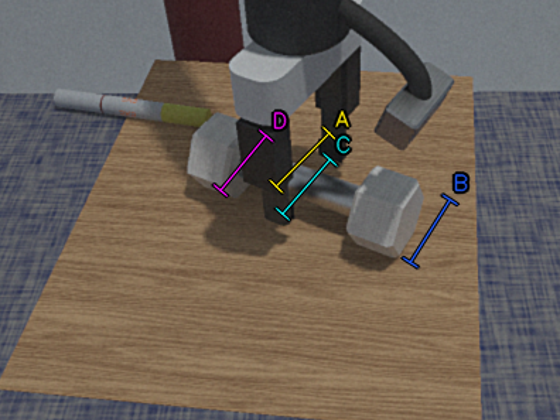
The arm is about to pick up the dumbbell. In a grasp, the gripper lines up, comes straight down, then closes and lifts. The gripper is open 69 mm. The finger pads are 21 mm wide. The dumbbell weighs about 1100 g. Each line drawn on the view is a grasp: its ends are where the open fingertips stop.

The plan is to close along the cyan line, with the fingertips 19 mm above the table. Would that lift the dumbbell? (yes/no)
yes
